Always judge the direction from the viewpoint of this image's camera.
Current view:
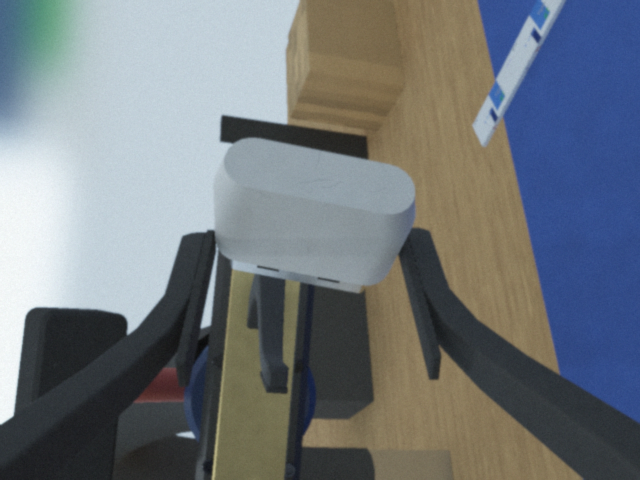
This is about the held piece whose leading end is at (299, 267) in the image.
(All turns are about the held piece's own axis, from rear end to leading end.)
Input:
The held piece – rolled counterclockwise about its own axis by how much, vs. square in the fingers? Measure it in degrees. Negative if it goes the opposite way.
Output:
-10.3
